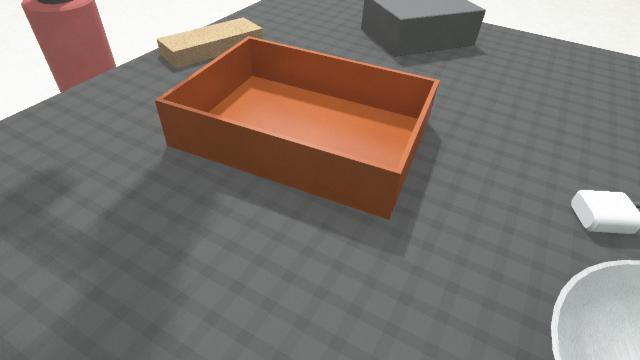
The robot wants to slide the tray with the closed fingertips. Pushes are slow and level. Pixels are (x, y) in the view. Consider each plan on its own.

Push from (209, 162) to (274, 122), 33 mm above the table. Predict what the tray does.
It slides along with almost no turn.

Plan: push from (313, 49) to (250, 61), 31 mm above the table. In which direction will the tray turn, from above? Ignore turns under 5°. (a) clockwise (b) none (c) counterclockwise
c

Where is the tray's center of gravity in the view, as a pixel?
(306, 120)

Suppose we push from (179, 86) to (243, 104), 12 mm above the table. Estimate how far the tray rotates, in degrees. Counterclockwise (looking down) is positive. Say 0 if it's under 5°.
0

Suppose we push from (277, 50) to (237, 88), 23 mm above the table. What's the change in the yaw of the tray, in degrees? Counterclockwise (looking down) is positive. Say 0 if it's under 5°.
25

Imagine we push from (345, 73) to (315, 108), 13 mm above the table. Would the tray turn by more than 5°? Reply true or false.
false

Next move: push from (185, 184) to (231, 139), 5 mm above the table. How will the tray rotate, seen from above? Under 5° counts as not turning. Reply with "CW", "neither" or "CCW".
CW

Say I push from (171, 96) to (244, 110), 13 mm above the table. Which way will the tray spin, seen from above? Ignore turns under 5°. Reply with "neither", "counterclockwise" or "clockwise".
neither

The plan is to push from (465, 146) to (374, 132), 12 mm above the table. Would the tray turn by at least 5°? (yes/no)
no

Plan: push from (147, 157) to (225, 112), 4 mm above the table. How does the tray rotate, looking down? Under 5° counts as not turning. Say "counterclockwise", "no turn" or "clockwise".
clockwise

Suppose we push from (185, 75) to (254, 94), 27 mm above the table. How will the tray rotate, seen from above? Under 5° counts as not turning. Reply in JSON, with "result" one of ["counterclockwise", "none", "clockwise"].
{"result": "none"}

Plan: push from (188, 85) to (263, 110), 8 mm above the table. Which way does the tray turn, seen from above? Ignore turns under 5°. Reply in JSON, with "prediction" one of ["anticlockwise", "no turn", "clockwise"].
{"prediction": "no turn"}
